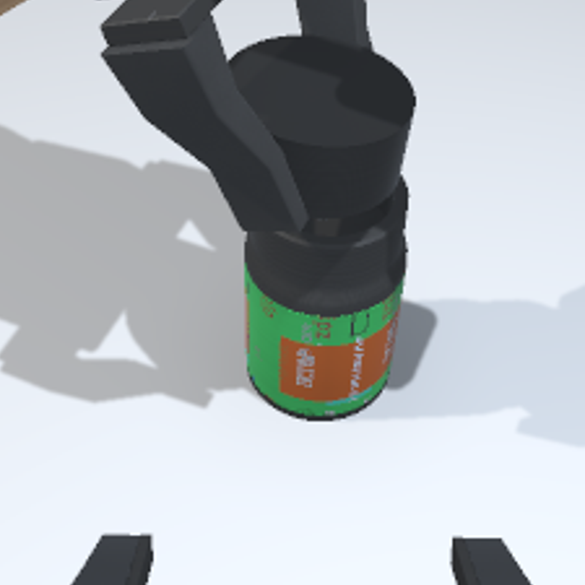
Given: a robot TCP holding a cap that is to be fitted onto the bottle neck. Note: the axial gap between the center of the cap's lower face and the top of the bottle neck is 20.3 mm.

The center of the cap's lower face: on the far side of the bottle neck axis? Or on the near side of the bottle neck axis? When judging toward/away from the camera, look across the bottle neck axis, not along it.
Near side

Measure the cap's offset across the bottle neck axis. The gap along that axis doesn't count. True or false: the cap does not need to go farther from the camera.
False

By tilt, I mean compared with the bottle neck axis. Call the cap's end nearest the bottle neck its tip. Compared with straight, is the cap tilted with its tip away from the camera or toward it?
It's tilted with its tip toward the camera.

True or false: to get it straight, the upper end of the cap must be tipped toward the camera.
True

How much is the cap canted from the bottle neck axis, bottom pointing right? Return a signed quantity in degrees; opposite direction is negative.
-5
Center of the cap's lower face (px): (308, 157)
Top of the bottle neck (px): (330, 189)
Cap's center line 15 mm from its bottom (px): (314, 115)
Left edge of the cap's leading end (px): (216, 147)
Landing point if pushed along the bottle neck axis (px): (306, 208)
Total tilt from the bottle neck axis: 6°
